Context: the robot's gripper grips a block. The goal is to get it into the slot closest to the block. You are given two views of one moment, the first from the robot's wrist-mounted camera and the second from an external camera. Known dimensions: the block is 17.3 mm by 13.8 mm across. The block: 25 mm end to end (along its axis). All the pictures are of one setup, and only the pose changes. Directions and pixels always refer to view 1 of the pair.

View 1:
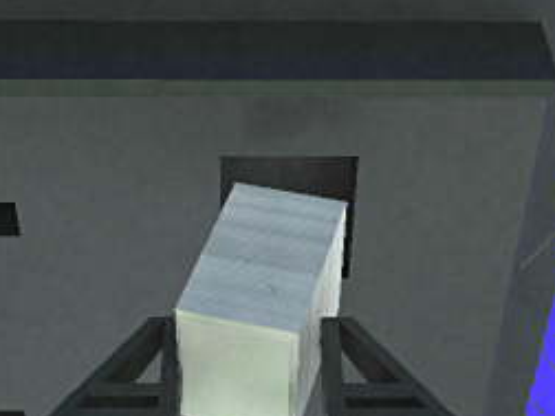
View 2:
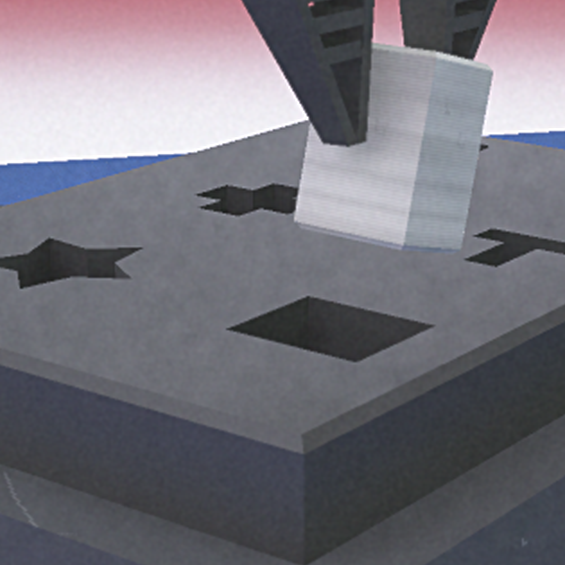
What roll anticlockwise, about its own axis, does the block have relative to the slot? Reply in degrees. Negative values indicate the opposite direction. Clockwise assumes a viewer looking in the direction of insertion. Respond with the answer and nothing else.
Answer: 0
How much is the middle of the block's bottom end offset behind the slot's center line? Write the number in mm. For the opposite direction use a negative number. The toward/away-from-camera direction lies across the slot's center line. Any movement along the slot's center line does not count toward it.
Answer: -7.4

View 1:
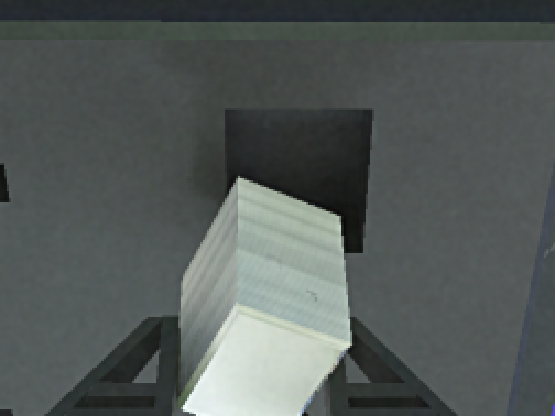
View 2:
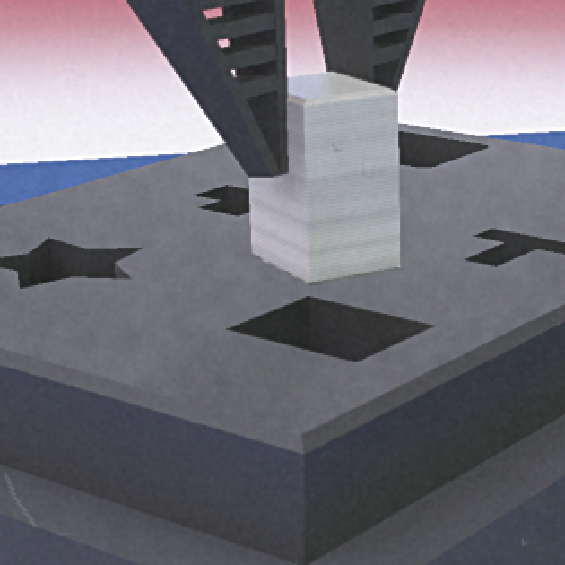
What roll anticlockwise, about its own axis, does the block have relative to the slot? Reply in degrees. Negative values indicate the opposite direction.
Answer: -25
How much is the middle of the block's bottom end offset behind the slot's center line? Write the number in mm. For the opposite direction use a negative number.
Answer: 4.4
